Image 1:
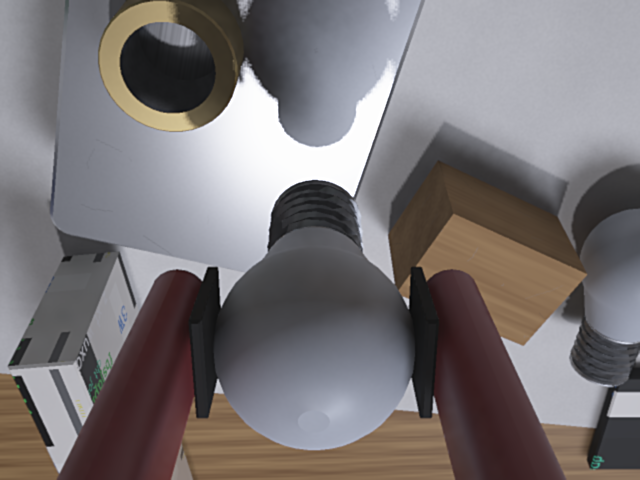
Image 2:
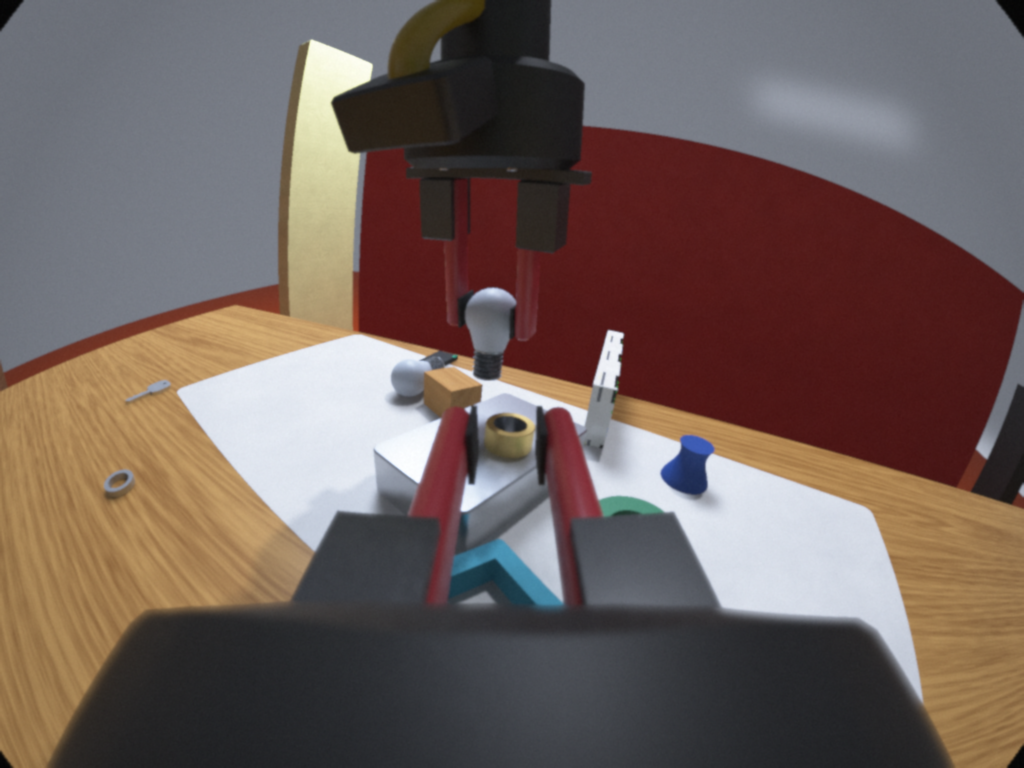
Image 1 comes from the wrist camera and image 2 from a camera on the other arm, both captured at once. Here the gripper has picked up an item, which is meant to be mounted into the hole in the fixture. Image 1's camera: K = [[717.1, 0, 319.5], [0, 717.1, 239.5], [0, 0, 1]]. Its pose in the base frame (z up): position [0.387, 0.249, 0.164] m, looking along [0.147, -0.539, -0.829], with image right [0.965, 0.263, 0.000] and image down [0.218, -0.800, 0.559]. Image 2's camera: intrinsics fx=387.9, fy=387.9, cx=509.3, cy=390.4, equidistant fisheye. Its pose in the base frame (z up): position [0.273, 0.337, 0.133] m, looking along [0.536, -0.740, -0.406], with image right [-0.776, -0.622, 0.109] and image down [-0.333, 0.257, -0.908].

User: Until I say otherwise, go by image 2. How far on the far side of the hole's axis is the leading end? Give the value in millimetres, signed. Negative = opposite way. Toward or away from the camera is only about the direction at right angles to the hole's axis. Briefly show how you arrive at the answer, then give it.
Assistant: Image 2: leading end at (486, 375), hole at (510, 423)
Image 1: leading end at (315, 216), hole at (167, 69)
Let g be the gap along the axis, d the offset away from image 2's camera, and s the offset to the right in image 2
s ≈ -15.6 mm
In image 2 it looks 25.4 mm out along the axis: 0.88 g + 0.48 d + 0.02 s = 25.4
In image 1 it looks 35.4 mm across the axis (right is positive): 0.8 d - 0.6 s = 35.4
Solving: g = 11.5 mm, d = 32.6 mm
Answer: 32.6
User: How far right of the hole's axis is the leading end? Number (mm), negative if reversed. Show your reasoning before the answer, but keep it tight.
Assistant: Leading end at (486, 375), hole at (510, 423)
Gap along the axis ≈ 11.5 mm
Pushed straight in, it lands at (484, 394)
Its miss has a component of 28.5 px left
Scale that way ≈ 1.83 px/mm
Offset = 28.5 / 1.83 = 15.6 mm
Answer: -15.6
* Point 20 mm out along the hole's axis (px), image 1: (145, 115)
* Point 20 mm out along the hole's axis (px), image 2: (515, 388)
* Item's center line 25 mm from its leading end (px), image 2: (490, 333)
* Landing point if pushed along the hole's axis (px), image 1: (316, 185)
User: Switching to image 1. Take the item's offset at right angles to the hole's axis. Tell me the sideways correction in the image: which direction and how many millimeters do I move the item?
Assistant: Left, 31.8 mm
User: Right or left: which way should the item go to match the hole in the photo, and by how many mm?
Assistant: Left, 31.8 mm
